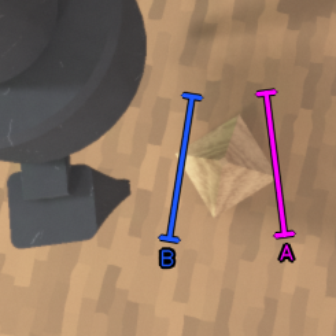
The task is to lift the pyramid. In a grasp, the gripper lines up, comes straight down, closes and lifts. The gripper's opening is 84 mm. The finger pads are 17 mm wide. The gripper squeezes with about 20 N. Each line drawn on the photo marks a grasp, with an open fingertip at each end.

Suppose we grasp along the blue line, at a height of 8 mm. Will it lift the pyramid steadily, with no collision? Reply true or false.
false
